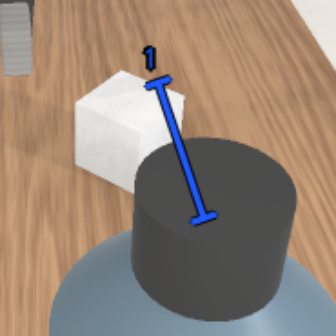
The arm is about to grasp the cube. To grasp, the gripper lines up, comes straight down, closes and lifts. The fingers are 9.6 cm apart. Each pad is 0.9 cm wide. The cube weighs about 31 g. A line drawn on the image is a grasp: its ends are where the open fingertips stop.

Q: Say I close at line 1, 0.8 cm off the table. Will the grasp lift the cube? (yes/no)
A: no
